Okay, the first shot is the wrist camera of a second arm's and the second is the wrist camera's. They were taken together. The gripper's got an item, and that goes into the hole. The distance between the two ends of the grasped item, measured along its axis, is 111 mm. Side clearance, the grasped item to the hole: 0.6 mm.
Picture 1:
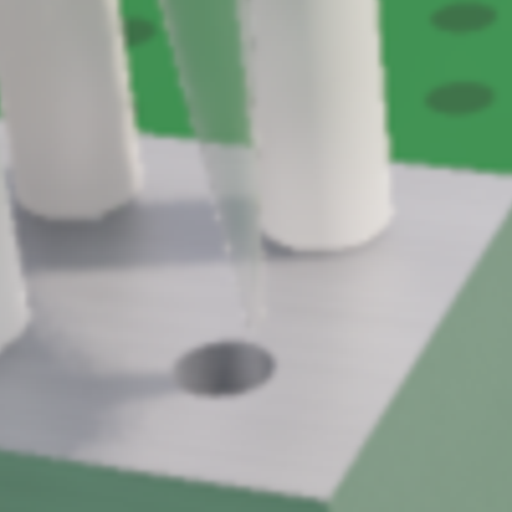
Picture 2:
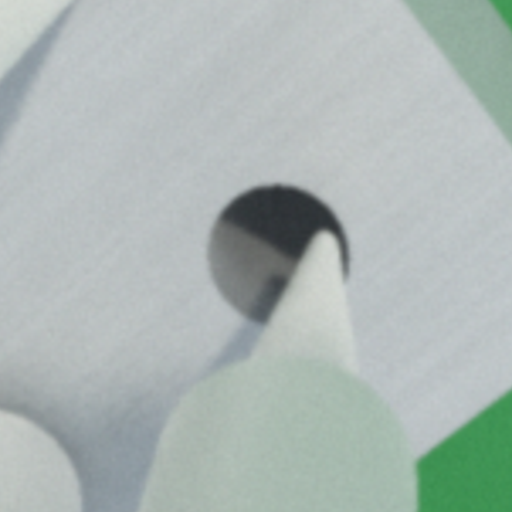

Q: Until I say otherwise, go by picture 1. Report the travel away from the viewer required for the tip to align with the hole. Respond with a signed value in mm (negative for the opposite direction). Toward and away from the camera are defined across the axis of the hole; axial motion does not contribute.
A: 2.3
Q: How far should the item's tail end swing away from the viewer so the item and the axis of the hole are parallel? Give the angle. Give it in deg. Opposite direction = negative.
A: 1
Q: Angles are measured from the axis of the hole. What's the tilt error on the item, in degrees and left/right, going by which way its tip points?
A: 2° right
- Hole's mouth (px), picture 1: x=223, y=369
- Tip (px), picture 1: x=256, y=324
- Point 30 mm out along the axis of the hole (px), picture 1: x=191, y=107
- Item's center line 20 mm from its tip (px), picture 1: x=229, y=150
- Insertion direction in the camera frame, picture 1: [0.07, 0.76, 0.64]
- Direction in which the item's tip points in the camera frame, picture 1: [0.11, 0.75, 0.65]
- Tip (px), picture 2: x=323, y=246
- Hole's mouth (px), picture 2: x=278, y=256
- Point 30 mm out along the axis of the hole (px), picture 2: x=250, y=381
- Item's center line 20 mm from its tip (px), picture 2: x=309, y=337
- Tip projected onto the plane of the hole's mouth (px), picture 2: x=327, y=224
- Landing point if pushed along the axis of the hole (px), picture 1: x=262, y=376
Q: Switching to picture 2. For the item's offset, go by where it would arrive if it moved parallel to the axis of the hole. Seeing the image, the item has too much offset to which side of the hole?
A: The right
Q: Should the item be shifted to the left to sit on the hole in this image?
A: Yes
